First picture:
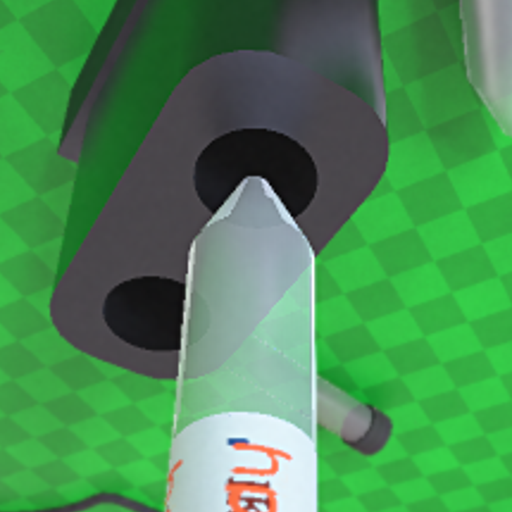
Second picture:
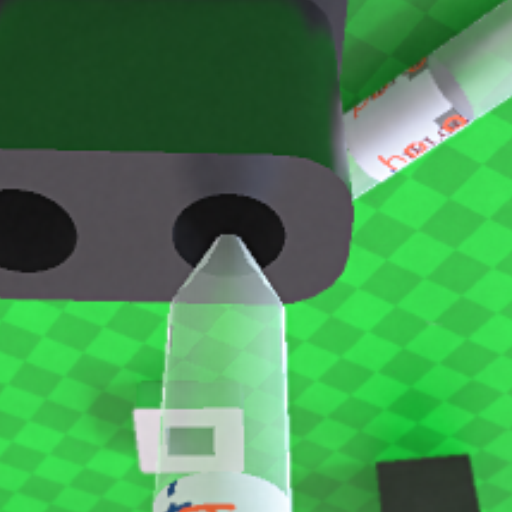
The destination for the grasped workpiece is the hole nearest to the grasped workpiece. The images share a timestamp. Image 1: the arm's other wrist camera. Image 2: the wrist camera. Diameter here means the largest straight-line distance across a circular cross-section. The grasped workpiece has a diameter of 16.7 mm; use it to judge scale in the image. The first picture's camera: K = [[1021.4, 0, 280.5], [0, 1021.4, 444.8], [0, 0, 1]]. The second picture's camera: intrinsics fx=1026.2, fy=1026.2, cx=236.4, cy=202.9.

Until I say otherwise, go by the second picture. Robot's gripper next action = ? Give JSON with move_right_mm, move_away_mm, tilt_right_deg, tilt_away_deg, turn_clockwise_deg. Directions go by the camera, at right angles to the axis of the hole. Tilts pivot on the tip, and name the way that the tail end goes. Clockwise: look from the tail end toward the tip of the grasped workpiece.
{"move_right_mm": 0.0, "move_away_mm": 0.1, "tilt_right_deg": 0, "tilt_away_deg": 0, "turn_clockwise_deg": 0}
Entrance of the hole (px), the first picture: (255, 180)
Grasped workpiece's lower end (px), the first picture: (254, 187)
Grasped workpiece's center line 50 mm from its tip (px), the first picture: (242, 477)
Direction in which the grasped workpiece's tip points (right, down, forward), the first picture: [0.01, -0.81, 0.59]
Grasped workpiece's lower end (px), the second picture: (228, 243)
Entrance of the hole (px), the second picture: (228, 236)
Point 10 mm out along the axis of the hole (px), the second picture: (227, 282)
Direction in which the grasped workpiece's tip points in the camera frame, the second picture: [0.01, -0.66, 0.75]
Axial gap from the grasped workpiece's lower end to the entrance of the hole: 1.6 mm
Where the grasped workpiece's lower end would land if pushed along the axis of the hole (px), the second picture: (228, 236)
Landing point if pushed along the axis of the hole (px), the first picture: (255, 180)
